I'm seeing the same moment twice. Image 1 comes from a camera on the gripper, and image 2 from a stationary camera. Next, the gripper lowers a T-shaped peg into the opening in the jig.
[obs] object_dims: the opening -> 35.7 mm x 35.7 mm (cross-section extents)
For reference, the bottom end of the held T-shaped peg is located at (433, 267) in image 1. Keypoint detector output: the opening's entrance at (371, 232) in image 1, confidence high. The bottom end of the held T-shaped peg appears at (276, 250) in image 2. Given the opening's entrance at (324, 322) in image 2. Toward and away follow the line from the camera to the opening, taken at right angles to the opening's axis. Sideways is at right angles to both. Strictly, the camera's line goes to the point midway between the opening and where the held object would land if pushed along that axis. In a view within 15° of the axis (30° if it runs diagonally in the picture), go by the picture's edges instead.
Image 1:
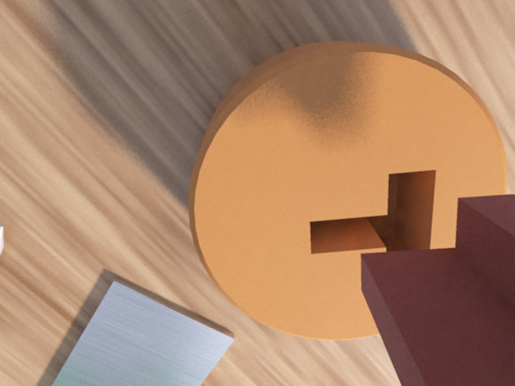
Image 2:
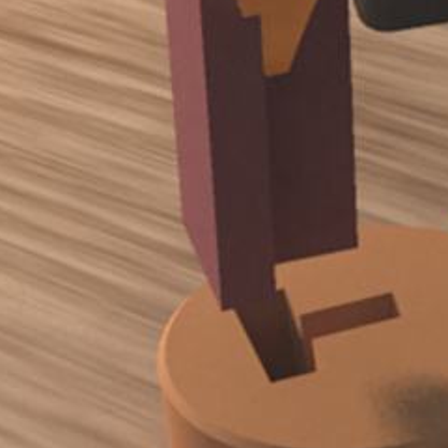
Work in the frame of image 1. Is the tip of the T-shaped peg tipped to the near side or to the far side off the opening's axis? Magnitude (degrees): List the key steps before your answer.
Tip at (433, 267)
30 mm back along its center line: (497, 345)
If it were straight, that would be at (504, 356)
The difference has a component of 12.9 px to the near side
At about 4.3 px/mm, that's 12.9 / 4.3 = 3.0 mm
Its tail end leans asin(3.0 / 30) = 6° that way, so its tip points to the far side
Answer: 6° to the far side
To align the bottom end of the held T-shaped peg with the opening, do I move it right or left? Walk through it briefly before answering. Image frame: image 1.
Tip at (433, 267), opening at (371, 232)
Gap along the axis ≈ 22.1 mm
Pushed straight in, it lands at (401, 227)
Its miss has a component of 27.4 px right
Scale that way ≈ 3.49 px/mm
Offset = 27.4 / 3.49 = 7.9 mm
Answer: left
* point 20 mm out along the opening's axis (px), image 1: (394, 268)
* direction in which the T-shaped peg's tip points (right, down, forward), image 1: [0.02, -0.28, 0.96]
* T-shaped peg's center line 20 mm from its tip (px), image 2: (272, 176)
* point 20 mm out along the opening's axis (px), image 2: (314, 247)
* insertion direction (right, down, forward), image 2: [0.14, 0.89, 0.43]
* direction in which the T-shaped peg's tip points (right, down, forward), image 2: [0.07, 0.87, 0.49]
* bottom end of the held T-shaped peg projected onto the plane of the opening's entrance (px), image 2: (288, 333)
